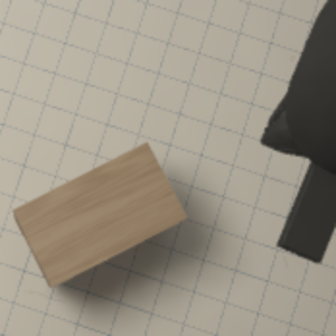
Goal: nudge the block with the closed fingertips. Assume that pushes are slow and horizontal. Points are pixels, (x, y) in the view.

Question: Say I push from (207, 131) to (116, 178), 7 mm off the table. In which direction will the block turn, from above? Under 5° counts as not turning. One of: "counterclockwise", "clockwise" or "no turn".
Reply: counterclockwise
